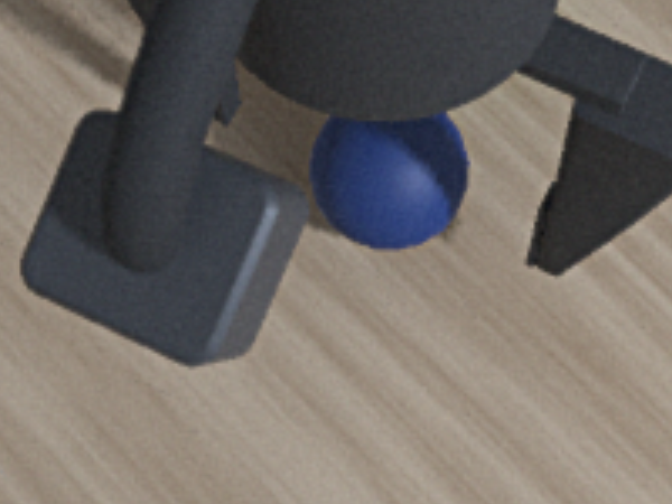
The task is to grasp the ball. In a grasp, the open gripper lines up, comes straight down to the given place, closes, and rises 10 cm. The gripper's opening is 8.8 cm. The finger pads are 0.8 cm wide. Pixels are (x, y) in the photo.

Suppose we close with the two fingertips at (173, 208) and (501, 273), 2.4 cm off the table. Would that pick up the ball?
No.
